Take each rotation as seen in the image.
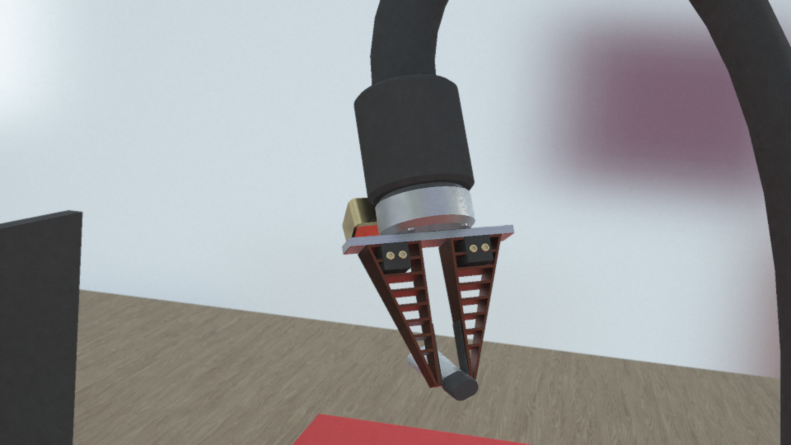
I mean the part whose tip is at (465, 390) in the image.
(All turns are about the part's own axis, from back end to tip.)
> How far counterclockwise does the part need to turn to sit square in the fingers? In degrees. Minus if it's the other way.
-20
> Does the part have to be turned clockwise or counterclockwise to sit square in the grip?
Clockwise
